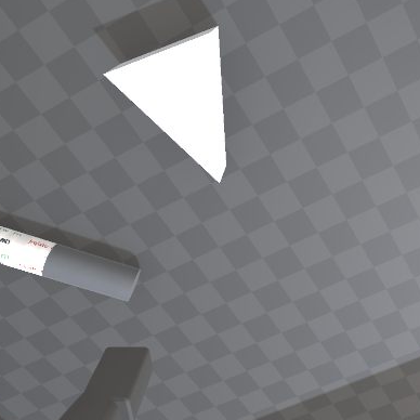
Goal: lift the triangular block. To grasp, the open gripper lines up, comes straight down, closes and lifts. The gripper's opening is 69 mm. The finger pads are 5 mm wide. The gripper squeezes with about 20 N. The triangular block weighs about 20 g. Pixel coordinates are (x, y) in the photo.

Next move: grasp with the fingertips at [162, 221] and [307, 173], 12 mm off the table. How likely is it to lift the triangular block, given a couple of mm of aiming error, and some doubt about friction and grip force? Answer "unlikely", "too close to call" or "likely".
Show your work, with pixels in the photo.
Way in: clear.
Between the pads: nothing. They close 9 mm to the side of it.
Answer: unlikely
